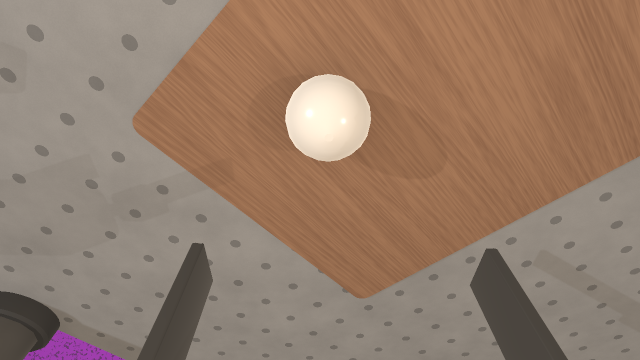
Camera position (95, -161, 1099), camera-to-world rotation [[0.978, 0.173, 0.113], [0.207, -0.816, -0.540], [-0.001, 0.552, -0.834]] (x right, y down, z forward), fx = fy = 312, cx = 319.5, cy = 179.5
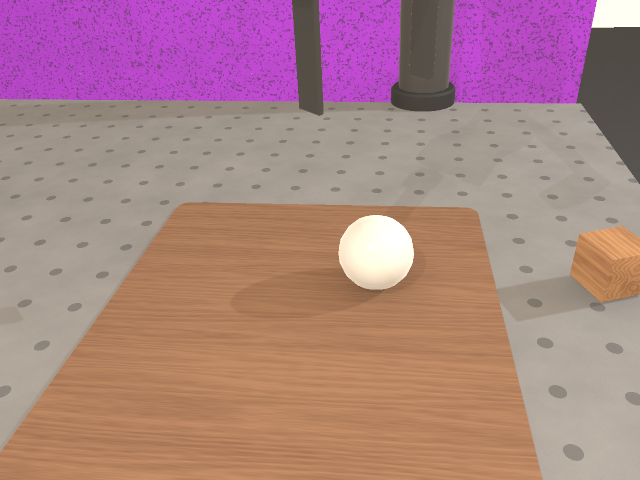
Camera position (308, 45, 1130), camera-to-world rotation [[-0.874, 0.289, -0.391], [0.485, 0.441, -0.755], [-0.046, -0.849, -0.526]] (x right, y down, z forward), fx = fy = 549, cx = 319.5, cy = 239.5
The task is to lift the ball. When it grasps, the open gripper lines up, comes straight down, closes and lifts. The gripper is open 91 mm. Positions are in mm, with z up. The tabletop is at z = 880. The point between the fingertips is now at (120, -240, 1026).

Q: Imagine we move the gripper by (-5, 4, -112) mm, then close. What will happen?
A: It's held firmly, and lifts cleanly.

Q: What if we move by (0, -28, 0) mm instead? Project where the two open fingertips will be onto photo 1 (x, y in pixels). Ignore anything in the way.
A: (208, 309) and (441, 313)

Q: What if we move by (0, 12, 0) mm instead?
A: (210, 235) and (494, 240)

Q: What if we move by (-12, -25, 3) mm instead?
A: (172, 306) and (417, 310)

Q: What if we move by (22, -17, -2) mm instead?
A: (267, 295) and (504, 299)

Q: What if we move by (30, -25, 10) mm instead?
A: (284, 339) and (529, 343)

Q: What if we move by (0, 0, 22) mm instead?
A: (186, 321) and (507, 326)

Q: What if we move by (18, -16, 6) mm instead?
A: (254, 310) and (507, 314)
